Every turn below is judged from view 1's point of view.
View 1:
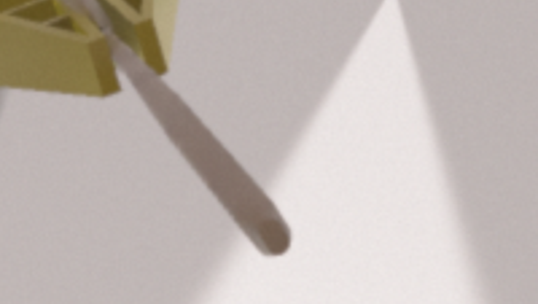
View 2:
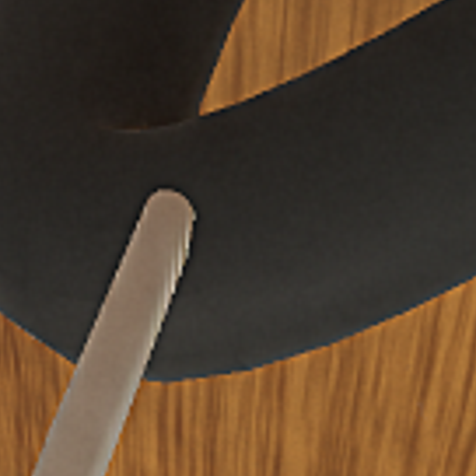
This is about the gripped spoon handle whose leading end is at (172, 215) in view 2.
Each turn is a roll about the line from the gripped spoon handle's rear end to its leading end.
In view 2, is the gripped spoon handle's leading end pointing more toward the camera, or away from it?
away
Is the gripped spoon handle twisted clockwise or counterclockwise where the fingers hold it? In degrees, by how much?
counterclockwise, 17°
